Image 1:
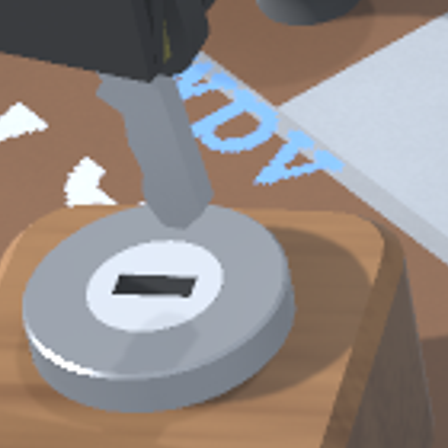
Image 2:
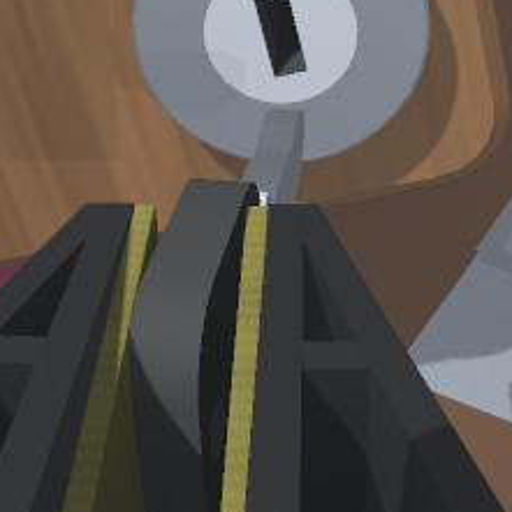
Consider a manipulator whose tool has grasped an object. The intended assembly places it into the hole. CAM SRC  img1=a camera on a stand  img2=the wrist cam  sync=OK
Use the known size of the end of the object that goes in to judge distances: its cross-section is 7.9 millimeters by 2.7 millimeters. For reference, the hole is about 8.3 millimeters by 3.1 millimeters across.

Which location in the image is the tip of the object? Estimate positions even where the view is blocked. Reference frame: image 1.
(179, 218)
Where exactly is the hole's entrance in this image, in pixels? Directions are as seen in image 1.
(154, 285)
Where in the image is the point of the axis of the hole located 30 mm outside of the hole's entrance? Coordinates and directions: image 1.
(102, 56)
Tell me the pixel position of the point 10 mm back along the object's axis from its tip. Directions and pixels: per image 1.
(156, 150)
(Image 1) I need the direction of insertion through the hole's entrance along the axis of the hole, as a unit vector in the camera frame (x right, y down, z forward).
[0.04, 0.78, 0.63]
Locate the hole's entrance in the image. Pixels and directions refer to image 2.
(280, 33)
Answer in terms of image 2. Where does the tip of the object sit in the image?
(288, 122)
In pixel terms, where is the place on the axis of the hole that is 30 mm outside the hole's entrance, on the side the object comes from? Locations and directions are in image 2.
(268, 204)
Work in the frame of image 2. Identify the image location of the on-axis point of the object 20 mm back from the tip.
(245, 249)
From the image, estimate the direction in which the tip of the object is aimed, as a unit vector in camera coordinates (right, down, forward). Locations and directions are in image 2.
[0.13, -0.41, 0.90]
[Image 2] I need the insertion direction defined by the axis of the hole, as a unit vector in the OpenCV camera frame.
[0.00, -0.42, 0.91]
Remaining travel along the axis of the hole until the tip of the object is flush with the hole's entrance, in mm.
9 mm
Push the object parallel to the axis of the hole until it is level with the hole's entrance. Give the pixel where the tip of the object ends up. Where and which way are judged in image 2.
(290, 75)
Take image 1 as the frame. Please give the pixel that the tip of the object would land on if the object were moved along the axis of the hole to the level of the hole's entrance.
(195, 287)
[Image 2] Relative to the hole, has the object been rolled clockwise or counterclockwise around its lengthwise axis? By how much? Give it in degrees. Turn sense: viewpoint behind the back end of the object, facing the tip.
13° clockwise
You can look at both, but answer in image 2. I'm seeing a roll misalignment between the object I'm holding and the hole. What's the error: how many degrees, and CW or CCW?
13° CW
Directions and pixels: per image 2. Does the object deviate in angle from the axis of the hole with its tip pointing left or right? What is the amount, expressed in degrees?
7° right
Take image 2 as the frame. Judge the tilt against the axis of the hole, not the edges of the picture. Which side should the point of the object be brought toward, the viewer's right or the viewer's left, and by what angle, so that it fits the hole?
The viewer's left, 7°
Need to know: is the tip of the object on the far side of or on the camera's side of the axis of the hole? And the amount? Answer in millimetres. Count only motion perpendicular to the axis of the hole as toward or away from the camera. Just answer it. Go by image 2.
4 mm to the far side
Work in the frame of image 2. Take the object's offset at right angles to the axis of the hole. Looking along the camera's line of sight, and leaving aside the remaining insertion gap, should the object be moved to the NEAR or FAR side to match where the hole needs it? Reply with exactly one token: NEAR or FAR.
NEAR
